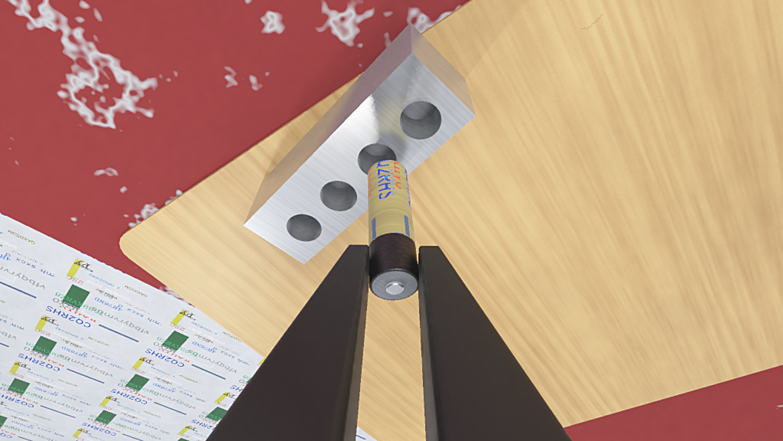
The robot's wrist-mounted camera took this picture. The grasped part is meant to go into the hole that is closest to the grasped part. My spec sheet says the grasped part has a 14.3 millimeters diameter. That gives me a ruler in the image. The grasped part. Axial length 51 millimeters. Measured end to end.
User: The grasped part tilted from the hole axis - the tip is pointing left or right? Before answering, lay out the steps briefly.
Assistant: Tip at (387, 175)
50 mm back along its center line: (394, 286)
If it were straight, that would be at (383, 273)
The difference has a component of 12.2 px right
At about 3.59 px/mm, that's 12.2 / 3.59 = 3.4 mm
Its tail end leans asin(3.4 / 50) = 4° that way, so its tip points left
=> Left
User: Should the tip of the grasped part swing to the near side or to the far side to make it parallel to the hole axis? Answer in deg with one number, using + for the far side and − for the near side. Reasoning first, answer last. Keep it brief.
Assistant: If it were straight, the grasped part would be seen about 33° from end-on
It's seen about 38° from end-on
Its tail end leans 38 - 33 = 5° to the far side, so its tip points to the near side
=> 5
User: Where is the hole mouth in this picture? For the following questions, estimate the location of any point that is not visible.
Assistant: (377, 160)
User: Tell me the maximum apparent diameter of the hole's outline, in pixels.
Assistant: 39
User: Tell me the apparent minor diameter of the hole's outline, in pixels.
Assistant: 34
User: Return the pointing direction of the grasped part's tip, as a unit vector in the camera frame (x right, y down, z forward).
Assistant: [-0.05, -0.69, 0.72]
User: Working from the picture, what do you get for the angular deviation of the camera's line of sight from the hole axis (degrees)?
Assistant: 31
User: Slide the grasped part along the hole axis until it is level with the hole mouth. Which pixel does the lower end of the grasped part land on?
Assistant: (388, 161)
